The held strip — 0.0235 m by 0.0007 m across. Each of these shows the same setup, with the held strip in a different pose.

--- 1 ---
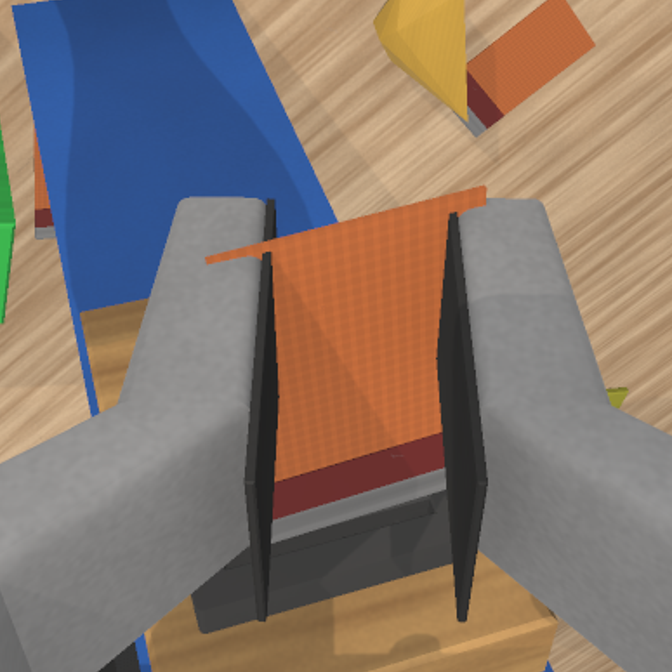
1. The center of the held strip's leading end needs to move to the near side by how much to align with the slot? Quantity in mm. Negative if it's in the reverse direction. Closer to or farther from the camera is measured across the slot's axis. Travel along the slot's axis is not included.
-3.9

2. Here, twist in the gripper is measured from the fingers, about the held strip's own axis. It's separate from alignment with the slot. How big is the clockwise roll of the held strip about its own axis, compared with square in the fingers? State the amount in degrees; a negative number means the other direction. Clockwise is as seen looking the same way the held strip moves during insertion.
-17.7

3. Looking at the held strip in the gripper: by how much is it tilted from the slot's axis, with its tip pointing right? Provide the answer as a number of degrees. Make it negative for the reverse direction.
4.4
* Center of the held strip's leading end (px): [370, 509]
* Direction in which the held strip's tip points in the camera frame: [0.06, 0.73, 0.68]
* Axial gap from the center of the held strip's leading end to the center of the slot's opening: 10.4 mm

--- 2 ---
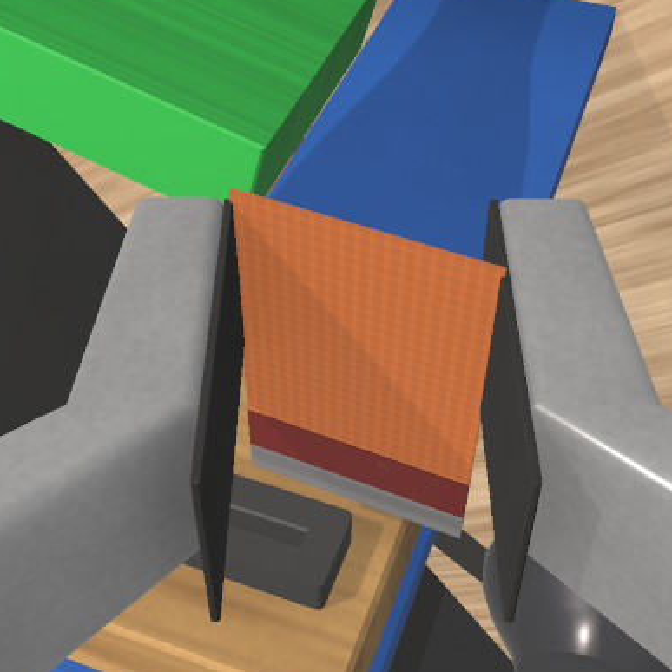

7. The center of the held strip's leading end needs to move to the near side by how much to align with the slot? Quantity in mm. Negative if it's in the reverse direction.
-7.6

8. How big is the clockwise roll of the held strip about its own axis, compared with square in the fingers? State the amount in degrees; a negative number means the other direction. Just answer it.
21.6

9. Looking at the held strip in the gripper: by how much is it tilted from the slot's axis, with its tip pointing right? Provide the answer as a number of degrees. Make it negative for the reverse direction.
-0.1
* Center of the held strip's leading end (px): [354, 497]
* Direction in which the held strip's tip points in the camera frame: [-0.01, 0.70, 0.72]
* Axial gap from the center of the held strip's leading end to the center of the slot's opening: 10.3 mm
